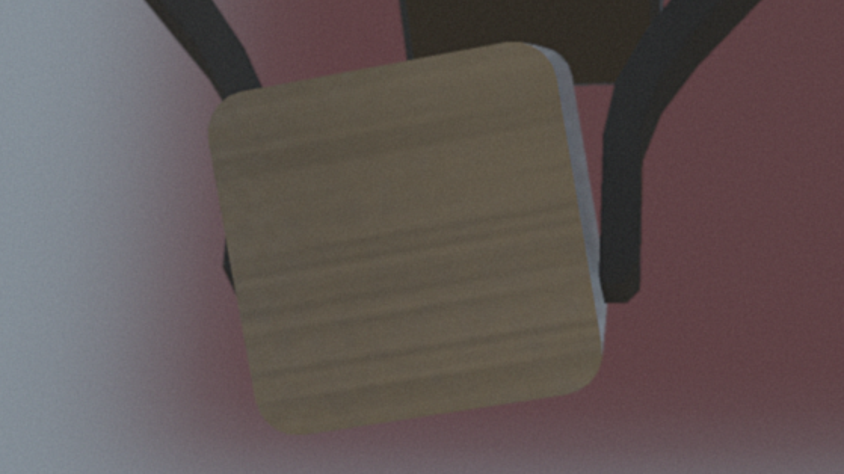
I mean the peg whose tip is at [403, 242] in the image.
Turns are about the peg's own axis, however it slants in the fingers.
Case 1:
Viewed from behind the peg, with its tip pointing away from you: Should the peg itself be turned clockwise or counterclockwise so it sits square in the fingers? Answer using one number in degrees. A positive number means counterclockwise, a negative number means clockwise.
9
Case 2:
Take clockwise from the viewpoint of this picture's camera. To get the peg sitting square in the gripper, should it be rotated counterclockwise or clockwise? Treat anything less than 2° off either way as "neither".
clockwise
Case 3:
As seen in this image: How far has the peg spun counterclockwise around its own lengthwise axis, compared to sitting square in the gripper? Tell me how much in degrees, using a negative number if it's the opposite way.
9
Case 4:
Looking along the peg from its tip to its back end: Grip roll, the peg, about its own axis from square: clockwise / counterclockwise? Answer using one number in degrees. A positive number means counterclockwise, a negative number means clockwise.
9
